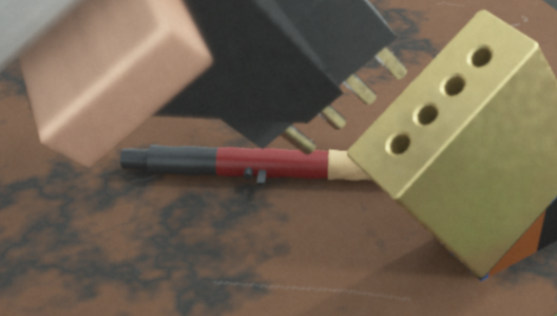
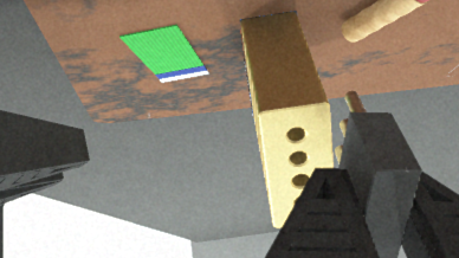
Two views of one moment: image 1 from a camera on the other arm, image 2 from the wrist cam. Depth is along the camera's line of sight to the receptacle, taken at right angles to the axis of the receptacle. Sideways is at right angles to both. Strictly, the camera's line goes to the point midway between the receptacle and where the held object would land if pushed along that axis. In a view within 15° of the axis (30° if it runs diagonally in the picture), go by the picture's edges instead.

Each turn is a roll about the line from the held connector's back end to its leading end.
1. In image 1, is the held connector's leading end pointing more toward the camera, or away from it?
away
